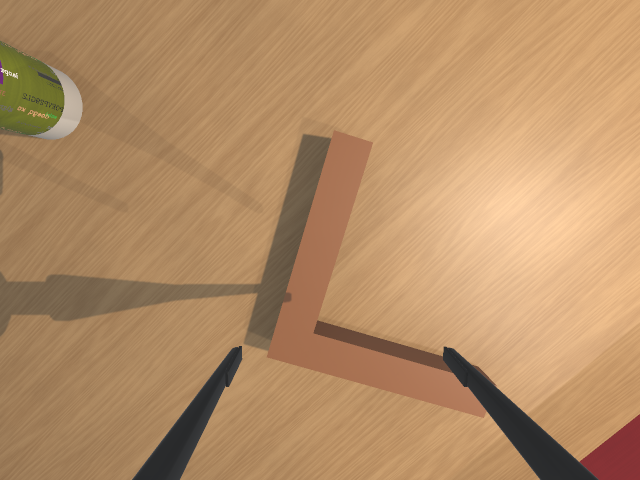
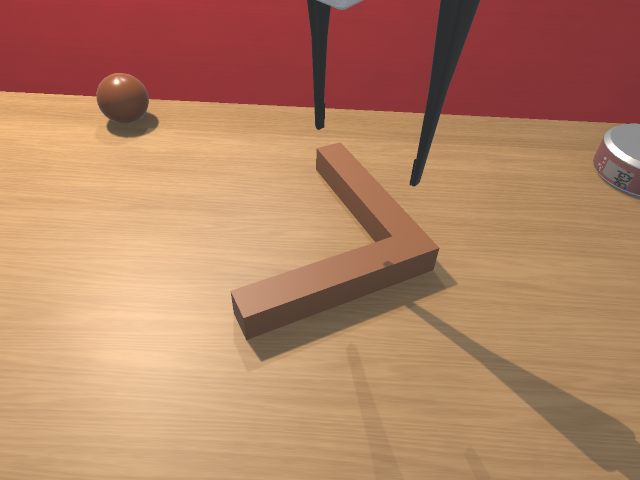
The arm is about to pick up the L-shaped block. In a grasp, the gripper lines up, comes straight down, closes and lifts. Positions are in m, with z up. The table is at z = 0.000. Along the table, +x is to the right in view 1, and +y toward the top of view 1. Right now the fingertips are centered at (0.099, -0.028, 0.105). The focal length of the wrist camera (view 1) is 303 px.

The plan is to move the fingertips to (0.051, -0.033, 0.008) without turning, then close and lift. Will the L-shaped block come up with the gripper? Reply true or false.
false

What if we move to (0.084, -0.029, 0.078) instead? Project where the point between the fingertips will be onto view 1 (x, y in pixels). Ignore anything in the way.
(305, 326)

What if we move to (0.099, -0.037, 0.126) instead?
(347, 408)
